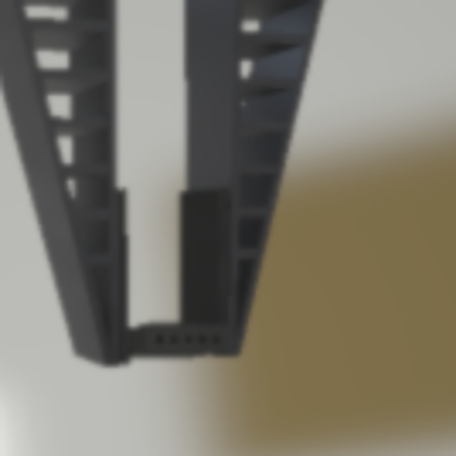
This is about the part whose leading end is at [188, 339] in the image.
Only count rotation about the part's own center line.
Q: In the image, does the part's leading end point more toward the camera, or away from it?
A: Toward
